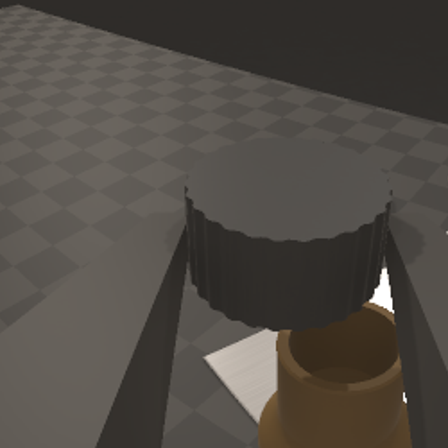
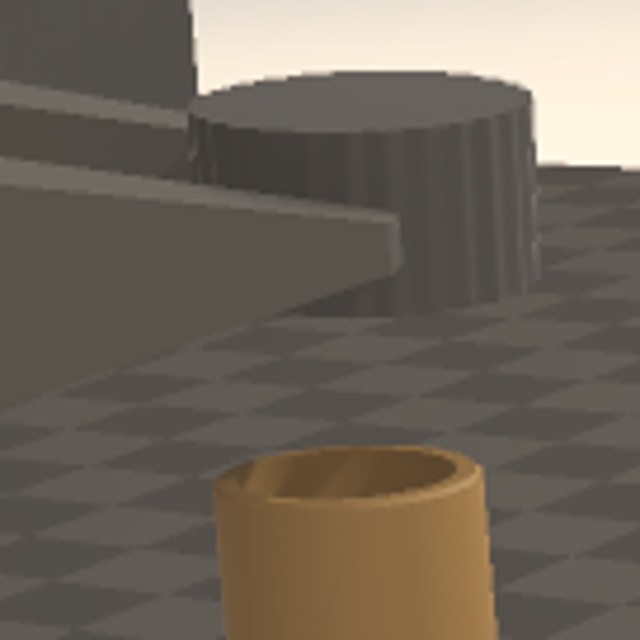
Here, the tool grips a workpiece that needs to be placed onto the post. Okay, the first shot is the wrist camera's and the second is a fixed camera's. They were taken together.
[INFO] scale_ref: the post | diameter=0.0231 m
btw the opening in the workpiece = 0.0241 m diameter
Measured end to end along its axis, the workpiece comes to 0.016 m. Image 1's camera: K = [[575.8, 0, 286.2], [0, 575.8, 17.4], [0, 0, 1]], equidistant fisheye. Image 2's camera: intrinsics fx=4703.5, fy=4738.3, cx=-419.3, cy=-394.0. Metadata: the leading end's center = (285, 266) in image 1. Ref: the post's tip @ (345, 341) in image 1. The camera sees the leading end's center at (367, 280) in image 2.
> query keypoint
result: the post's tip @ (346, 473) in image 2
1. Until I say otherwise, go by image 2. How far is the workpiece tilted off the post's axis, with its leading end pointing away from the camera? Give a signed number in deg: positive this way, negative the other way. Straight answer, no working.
2
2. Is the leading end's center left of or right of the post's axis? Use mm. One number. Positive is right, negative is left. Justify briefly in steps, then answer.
Leading end at (367, 280), post at (346, 473)
Gap along the axis ≈ 14.6 mm
Pushed straight on, it lands at (382, 445)
Its miss has a component of 38.3 px right
Scale that way ≈ 11.63 px/mm
Offset = 38.3 / 11.63 = 3.3 mm
=> 3.3
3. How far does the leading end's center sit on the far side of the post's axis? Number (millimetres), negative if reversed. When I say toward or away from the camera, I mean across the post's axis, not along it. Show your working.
Image 2: leading end at (367, 280), post at (346, 473)
Image 1: leading end at (285, 266), post at (345, 341)
Let g be the gap along the axis, d the offset away from image 2's camera, and s the offset to the right in image 2
s ≈ 3.3 mm
In image 2 it looks 16.4 mm out along the axis: 0.98 g + 0.22 d = 16.4
In image 1 it looks -10.4 mm across the axis (right is positive): -0.99 d - 0.14 s = -10.4
Solving: g = 14.5 mm, d = 10.0 mm
=> 10.0
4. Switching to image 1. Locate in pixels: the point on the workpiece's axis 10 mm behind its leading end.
(287, 214)
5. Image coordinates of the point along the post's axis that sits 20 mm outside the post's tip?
(352, 252)
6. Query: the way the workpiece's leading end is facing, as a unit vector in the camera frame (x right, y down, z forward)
[-0.03, 0.97, 0.24]
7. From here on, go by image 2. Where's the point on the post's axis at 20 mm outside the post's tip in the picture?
(326, 241)
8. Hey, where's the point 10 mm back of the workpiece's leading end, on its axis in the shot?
(361, 166)
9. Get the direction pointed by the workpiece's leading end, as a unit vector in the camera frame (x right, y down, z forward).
[0.06, 1.00, 0.07]
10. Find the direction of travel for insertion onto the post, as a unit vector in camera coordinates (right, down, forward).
[0.09, 1.00, 0.03]
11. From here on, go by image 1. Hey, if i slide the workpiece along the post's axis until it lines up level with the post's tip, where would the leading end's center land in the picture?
(285, 328)
